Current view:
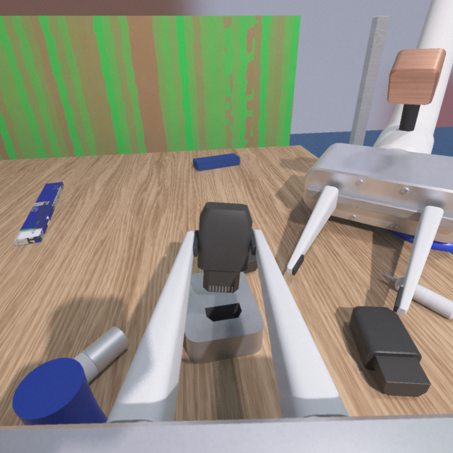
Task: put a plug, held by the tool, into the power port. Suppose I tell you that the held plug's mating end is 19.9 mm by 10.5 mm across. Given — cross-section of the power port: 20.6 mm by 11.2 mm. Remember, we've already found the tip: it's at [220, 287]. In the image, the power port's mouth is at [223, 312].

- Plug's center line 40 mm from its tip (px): [225, 219]
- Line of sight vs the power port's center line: 44°
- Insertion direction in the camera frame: [0.01, 0.87, 0.49]
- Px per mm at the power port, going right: 1.7
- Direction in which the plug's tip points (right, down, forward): [-0.07, 0.93, 0.35]
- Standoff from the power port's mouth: 15.4 mm
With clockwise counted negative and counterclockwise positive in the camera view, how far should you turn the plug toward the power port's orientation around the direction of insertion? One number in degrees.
+10°
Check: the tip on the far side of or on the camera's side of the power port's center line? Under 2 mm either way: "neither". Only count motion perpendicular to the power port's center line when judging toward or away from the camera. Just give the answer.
Far side
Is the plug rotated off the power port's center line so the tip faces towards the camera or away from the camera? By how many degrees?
Towards, 9°
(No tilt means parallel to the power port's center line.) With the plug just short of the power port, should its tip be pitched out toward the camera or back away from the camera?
Back away from the camera
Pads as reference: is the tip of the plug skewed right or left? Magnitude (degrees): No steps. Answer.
Left, 5°
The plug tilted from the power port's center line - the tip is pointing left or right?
Left
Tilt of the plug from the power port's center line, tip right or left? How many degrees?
Left, 5°
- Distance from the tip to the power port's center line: 4.0 mm
